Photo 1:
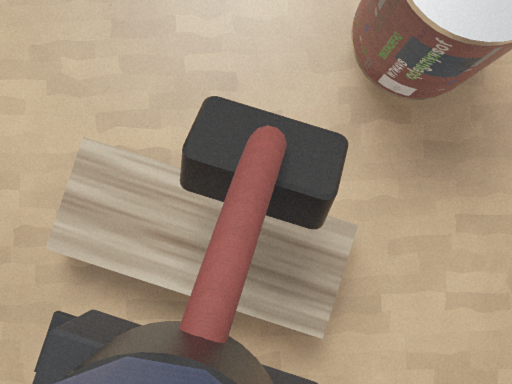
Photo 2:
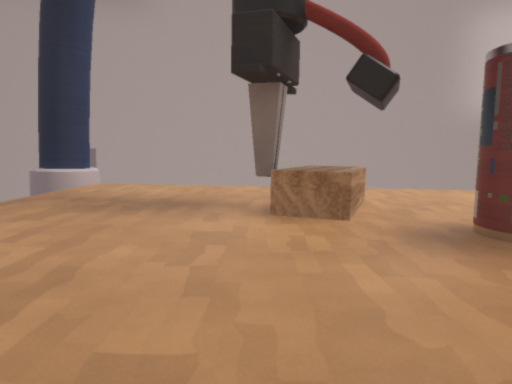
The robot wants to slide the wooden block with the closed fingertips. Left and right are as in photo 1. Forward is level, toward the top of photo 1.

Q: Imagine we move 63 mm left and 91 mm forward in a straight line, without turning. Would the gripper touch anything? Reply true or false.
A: true
